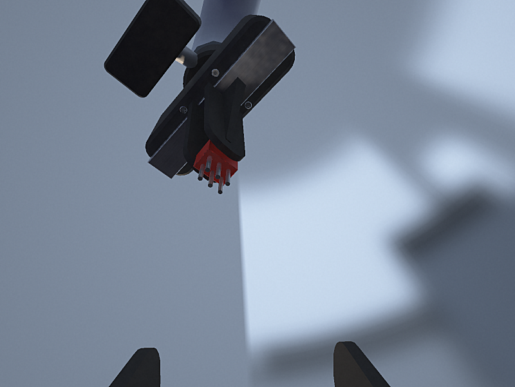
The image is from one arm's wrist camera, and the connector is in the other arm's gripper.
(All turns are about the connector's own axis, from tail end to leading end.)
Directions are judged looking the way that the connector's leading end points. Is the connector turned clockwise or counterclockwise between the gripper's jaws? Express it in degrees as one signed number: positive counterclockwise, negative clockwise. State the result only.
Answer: -4
